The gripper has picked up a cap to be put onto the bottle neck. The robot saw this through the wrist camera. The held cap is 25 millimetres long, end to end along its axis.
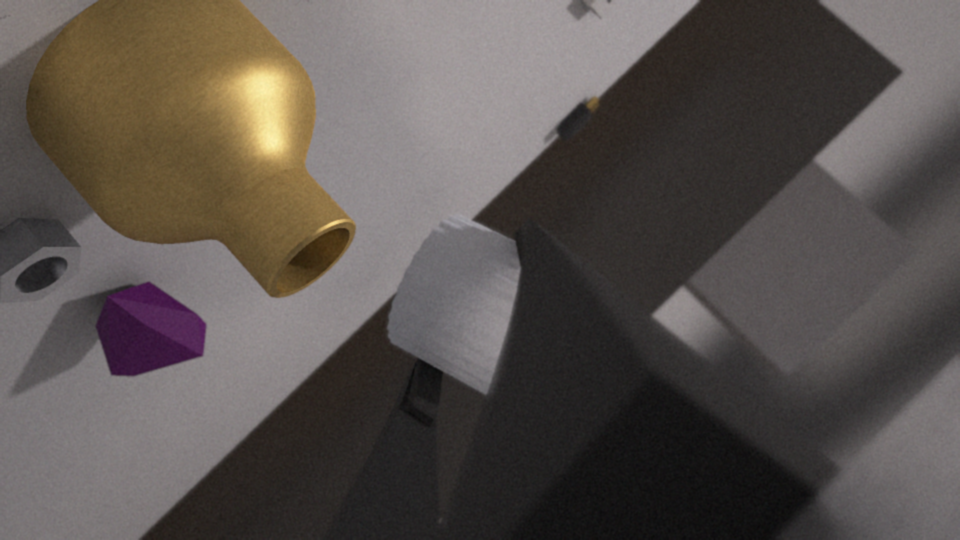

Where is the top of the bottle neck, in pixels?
(314, 260)

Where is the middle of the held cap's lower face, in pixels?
(428, 279)

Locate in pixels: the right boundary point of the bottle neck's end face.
(354, 224)

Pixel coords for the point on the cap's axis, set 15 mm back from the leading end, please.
(491, 312)

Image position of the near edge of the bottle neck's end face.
(298, 247)

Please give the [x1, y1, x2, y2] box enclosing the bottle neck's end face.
[270, 222, 355, 297]

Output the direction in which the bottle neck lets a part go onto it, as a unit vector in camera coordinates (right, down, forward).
[-0.68, -0.71, 0.18]

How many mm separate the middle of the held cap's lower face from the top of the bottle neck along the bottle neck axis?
22.5 mm

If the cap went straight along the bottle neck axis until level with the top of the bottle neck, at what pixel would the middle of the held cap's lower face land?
(356, 204)

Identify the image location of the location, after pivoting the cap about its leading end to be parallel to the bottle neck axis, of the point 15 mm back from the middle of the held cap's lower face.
(478, 332)

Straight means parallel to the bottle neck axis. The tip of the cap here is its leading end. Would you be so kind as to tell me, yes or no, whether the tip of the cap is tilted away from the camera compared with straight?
Yes

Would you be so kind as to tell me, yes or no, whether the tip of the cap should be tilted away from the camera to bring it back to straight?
No

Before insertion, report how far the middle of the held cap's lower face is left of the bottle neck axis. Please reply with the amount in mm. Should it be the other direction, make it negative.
-14.9

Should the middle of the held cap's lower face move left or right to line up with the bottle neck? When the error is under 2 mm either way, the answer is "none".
left

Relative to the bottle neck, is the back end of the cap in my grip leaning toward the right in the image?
Yes

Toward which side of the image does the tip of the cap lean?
Left

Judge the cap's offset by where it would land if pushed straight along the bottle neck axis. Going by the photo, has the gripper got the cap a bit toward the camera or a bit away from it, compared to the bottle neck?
A bit toward the camera, 8.4 mm.

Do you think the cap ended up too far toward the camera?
Yes
